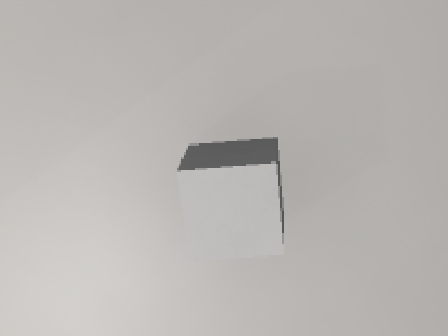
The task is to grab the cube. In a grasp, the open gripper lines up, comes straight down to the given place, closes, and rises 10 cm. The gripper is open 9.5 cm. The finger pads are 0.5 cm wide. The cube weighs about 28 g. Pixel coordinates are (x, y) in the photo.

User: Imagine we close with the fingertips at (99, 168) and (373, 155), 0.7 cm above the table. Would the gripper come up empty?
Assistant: No.
